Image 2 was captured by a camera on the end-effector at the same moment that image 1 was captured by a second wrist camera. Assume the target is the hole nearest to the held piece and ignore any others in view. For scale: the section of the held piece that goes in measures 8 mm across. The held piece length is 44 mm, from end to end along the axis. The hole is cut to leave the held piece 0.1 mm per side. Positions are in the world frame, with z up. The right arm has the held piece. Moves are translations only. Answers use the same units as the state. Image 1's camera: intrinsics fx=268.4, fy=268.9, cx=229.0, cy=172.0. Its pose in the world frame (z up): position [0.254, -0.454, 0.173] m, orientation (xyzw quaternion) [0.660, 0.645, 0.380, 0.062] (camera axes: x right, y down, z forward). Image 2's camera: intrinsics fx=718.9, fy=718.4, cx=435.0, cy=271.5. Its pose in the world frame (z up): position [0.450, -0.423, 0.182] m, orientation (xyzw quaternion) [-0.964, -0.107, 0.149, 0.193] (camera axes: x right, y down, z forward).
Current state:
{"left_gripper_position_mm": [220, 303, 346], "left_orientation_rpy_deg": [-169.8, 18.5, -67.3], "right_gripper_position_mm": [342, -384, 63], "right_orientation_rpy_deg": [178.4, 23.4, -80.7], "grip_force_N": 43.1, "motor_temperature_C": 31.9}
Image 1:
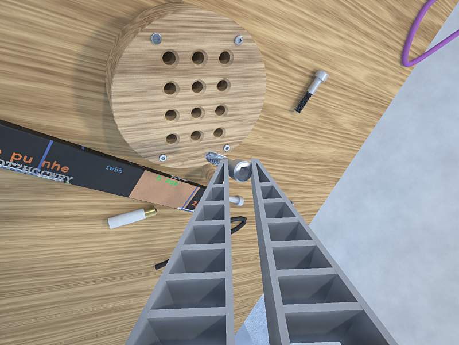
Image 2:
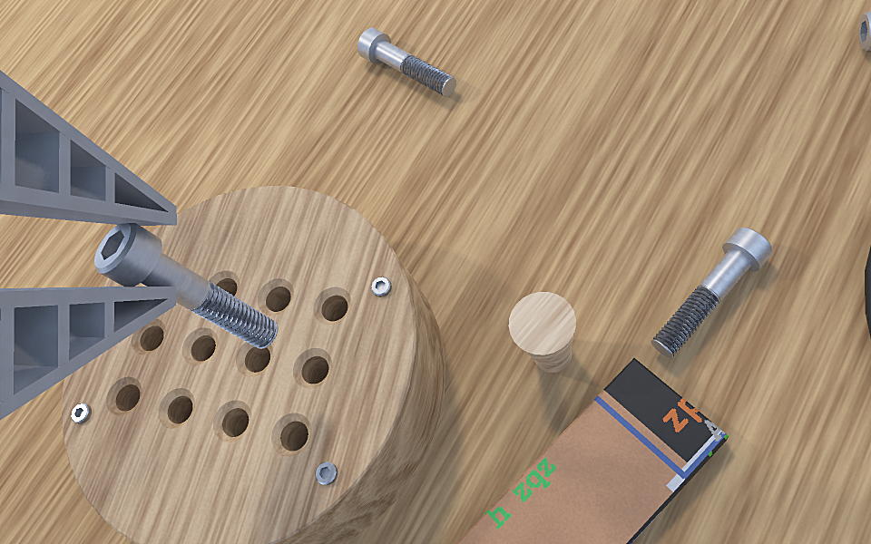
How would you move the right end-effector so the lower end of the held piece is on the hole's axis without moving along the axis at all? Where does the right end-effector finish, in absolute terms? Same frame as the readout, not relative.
[342, -384, 63]
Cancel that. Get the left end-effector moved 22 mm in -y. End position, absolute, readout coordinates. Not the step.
[220, 281, 346]
